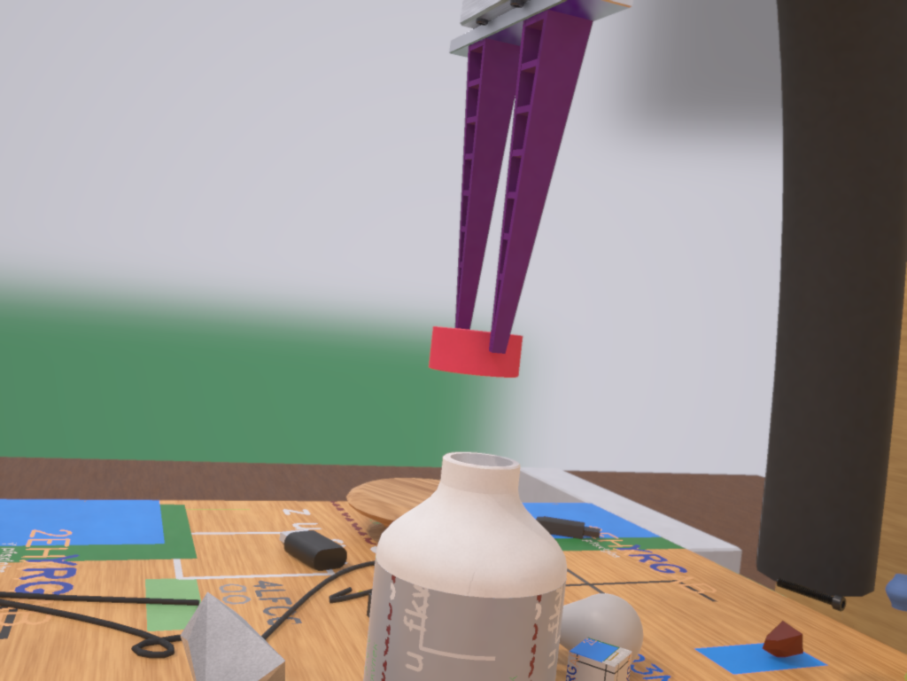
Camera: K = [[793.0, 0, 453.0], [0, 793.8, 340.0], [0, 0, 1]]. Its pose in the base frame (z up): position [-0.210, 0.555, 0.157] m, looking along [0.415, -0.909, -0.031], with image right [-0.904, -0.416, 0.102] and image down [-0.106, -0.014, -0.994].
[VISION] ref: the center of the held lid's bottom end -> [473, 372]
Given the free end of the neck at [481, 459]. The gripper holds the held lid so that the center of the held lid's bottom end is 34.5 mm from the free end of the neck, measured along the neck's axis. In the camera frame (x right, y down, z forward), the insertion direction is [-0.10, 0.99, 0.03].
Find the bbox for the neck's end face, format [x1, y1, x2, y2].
[444, 452, 518, 467]
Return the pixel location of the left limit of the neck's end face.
[444, 455]
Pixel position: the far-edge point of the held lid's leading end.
[474, 369]
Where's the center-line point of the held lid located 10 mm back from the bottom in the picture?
[476, 346]
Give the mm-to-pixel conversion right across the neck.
2.5
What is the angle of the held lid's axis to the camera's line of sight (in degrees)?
86°
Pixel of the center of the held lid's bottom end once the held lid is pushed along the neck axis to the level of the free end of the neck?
[464, 459]
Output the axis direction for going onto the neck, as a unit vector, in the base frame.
[0.00, 0.00, -1.00]
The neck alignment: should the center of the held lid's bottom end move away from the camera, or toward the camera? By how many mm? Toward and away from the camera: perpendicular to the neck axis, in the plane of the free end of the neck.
Can't tell exactly from this view: probably between 4 mm toward and 6 mm away. A closer look or another angle would help.
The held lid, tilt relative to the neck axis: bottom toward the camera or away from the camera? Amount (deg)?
0°
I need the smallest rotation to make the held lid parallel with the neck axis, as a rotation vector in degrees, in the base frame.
[0, 0, 0]
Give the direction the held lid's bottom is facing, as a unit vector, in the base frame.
[0.00, 0.00, -1.00]
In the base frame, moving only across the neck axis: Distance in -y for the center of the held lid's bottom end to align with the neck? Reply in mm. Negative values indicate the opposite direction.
5
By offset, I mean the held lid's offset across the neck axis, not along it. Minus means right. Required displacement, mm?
-7 mm
